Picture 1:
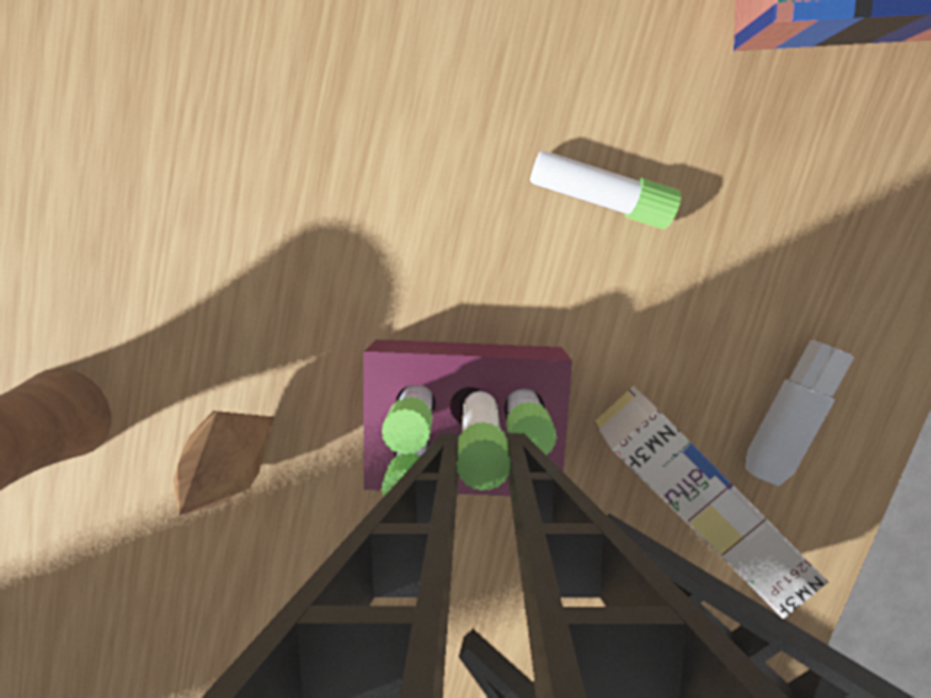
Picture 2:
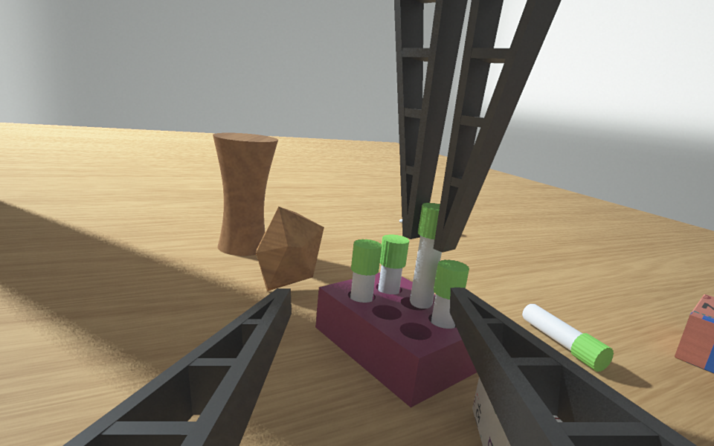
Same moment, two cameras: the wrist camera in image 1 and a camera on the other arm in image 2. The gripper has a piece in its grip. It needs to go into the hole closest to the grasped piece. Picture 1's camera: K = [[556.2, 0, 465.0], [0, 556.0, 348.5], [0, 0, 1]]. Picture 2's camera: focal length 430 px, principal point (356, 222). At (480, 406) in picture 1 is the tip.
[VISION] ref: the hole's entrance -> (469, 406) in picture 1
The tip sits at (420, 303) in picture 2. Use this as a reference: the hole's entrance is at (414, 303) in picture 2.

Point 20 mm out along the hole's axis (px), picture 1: (469, 428)
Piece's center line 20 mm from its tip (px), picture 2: (428, 262)
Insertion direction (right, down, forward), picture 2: [-0.10, 0.95, 0.29]
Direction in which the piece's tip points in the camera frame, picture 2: [-0.11, 0.95, 0.29]
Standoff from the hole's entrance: 1 mm
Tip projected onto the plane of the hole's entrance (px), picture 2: (420, 306)
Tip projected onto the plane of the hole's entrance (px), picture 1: (480, 405)

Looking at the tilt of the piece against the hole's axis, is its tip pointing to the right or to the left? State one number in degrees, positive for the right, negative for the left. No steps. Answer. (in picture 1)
0

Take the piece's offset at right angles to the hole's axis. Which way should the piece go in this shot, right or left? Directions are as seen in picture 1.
It should go left.

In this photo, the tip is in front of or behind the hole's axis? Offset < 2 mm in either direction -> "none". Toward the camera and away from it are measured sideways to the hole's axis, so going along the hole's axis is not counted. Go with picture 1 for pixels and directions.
none

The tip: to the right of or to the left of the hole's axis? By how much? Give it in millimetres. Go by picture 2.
3 mm right

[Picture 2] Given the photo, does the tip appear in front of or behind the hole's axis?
In front

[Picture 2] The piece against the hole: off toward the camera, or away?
toward the camera
